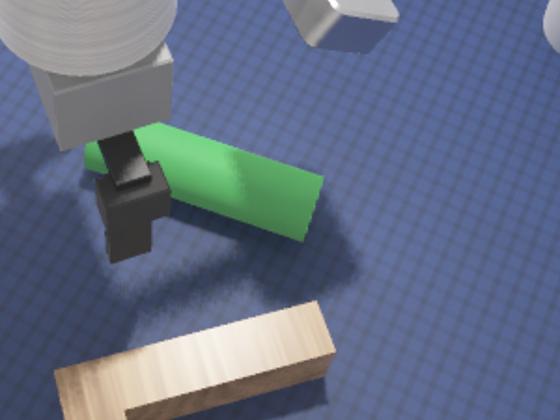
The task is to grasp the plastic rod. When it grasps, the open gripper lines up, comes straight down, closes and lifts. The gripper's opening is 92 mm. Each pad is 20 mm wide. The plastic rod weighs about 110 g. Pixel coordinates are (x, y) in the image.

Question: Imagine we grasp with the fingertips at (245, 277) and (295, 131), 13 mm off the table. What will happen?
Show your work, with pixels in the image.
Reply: Way in: clear.
The fingers overlap it by 22 mm from their tips.
Width at the pads: 35 mm
Once gripped, the pads press on it head-on.
Weight: about 110 g
Center of mass: (203, 172), 39 mm horizontally from the middle of where it's gripped
The pads can hold that.
Answer: It's held firmly, and lifts cleanly.
